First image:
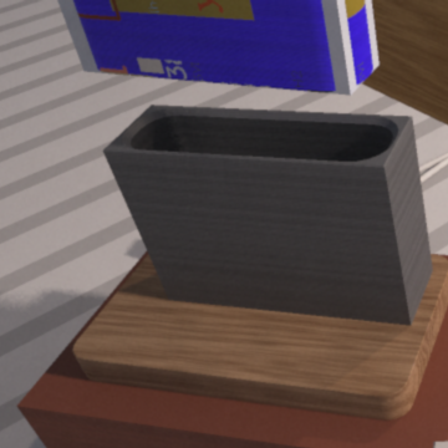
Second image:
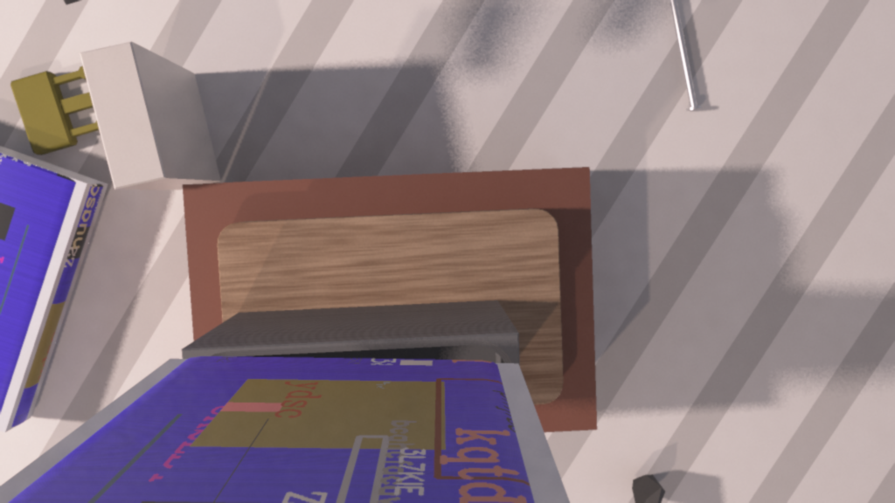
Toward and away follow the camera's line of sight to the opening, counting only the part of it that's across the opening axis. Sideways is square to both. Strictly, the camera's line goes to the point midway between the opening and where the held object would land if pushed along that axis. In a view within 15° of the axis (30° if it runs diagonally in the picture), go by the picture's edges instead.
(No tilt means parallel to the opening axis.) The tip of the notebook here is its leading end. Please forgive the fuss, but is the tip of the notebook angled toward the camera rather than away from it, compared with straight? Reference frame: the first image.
Yes

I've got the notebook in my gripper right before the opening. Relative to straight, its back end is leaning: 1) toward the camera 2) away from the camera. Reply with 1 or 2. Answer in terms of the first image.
2

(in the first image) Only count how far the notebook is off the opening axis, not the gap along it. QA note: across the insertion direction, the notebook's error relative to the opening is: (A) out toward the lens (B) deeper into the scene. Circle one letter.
A

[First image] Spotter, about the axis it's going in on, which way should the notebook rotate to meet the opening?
Counterclockwise

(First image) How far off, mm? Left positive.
2 mm

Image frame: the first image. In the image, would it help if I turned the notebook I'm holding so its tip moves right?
Yes

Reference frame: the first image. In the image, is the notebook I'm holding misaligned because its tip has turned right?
No

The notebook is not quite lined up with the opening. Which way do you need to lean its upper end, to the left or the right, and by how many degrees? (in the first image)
To the left, 2°
